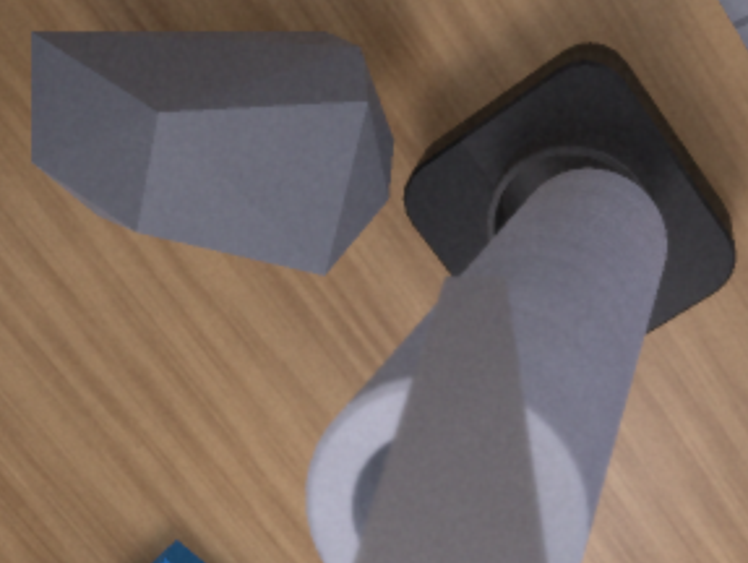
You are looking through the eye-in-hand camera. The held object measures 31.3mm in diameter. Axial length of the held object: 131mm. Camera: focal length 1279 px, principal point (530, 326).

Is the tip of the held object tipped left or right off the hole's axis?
right
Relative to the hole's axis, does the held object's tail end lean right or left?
left
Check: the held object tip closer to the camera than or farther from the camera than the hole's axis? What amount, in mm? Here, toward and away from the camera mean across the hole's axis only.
0.4 mm farther
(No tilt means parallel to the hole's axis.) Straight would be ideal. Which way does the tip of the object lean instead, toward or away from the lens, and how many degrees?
Away from the lens, 6°
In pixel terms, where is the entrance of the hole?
(569, 228)
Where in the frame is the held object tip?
(590, 244)
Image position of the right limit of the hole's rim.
(645, 241)
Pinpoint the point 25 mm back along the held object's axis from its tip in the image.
(573, 274)
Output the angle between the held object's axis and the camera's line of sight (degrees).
15
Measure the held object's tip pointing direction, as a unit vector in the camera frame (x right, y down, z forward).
[0.16, -0.28, 0.94]
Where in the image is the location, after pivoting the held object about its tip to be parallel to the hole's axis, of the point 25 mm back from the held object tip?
(583, 289)
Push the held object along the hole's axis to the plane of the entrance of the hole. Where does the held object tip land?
(591, 234)
